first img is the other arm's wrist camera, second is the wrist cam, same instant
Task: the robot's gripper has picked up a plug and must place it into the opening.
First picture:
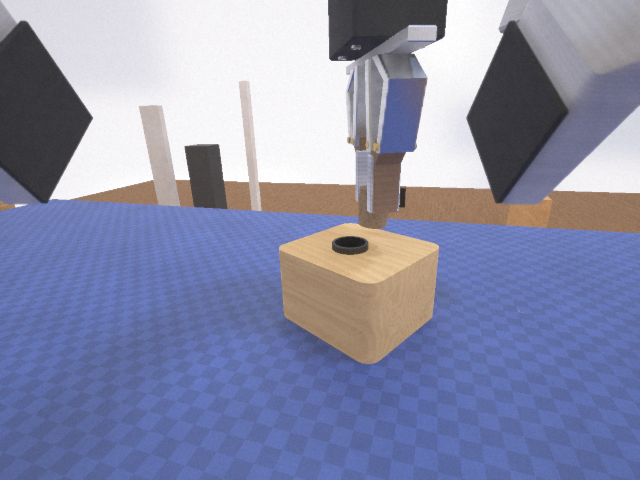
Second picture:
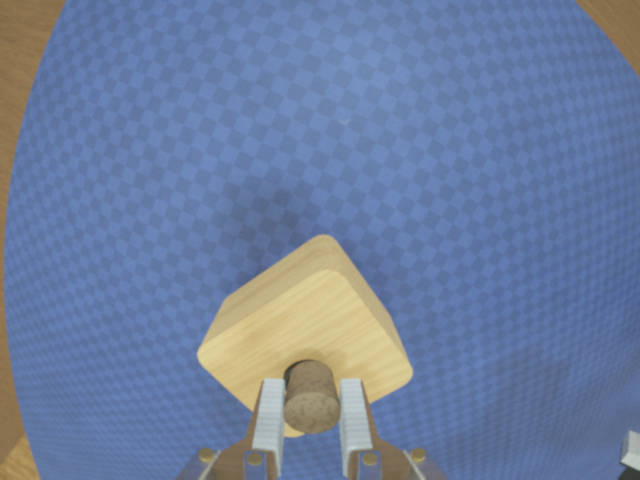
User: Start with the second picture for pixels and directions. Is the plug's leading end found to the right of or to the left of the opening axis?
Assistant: right
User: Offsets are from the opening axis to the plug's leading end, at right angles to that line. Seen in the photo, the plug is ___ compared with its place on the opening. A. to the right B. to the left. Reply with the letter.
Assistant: A
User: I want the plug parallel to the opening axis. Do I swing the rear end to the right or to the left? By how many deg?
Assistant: left, 1.0 deg
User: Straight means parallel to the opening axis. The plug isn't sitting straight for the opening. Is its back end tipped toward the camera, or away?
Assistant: Toward
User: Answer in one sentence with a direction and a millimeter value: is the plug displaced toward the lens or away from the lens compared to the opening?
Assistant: It is displaced 14.9 mm toward the lens.
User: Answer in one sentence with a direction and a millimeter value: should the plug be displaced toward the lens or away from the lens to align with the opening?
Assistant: It should be displaced 14.9 mm away from the lens.
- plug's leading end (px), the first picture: x=372, y=224
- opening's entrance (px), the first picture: x=350, y=241
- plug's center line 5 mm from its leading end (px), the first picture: x=372, y=217
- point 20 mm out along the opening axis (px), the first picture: x=350, y=214
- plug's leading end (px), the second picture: x=311, y=377
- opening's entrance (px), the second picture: x=308, y=384
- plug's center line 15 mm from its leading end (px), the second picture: x=311, y=398
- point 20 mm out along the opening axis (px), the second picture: x=307, y=413
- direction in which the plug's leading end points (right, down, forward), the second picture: [-0.02, -0.20, 0.98]
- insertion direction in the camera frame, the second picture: [0.00, -0.29, 0.96]
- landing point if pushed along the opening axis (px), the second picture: x=311, y=361
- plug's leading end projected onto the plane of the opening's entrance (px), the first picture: x=371, y=241
